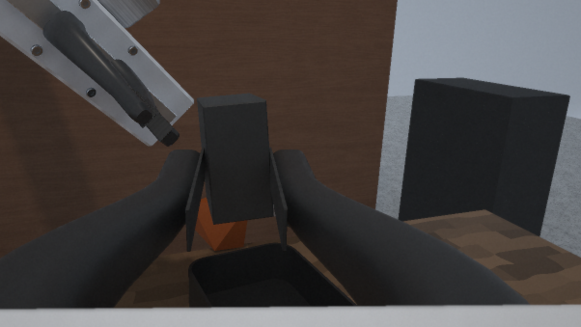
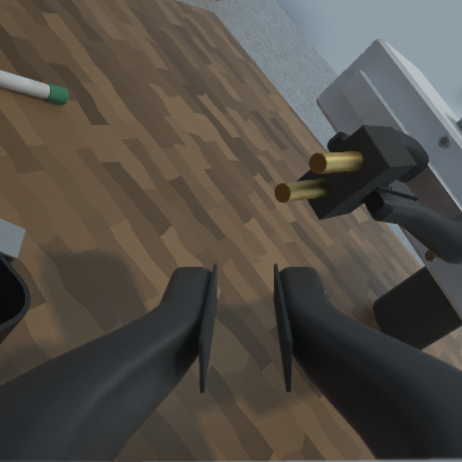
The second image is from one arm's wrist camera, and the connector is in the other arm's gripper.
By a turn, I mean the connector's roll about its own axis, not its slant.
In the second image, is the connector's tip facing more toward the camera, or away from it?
Toward
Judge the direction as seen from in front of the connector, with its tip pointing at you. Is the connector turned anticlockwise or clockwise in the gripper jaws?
Clockwise
